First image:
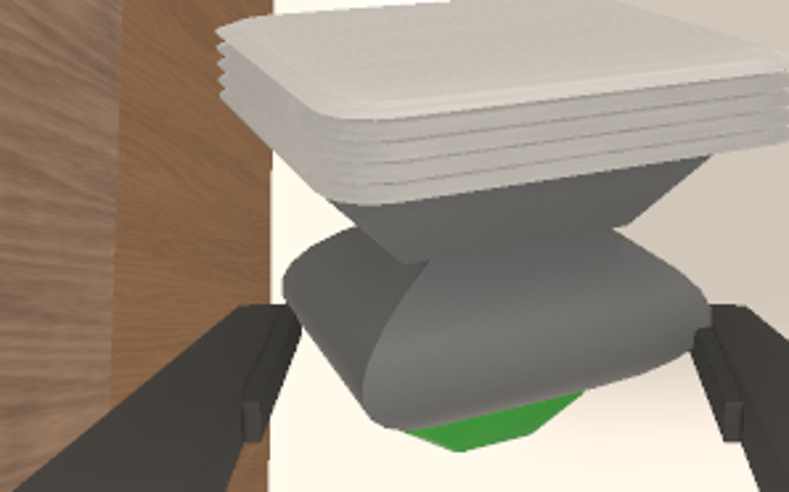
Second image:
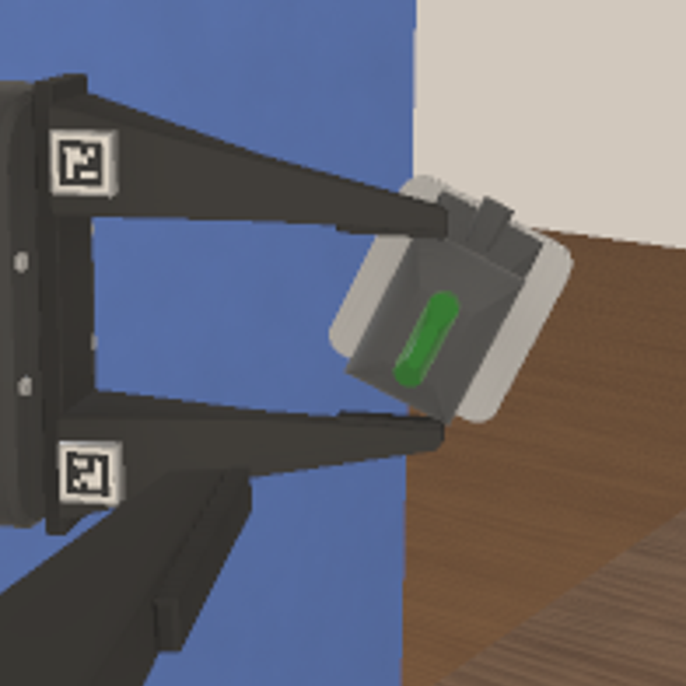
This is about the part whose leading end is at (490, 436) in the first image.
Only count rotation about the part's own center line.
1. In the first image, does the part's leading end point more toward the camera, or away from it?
Away
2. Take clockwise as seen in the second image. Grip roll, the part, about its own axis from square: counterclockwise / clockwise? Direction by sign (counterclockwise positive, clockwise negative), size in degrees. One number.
-25
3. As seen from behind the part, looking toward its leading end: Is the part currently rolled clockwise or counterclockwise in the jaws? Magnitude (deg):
25° counterclockwise
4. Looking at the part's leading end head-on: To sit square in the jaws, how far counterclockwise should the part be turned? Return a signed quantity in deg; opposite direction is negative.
25
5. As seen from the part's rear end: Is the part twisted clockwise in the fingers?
No
